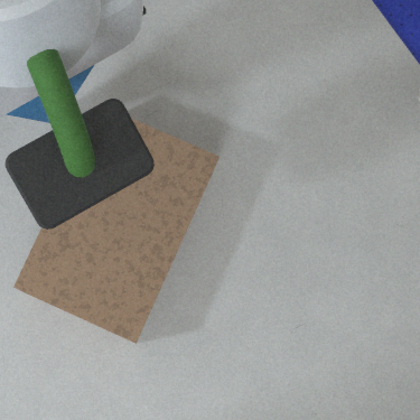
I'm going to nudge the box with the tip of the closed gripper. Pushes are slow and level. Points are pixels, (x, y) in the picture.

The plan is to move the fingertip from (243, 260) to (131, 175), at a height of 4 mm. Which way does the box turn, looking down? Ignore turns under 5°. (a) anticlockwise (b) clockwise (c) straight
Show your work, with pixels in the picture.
In the picture, it goes mostly left.
The center of mass is at (118, 225).
The push's line passes above the center of mass.
Pushing left, above the center of mass, turns it counterclockwise.
Answer: a
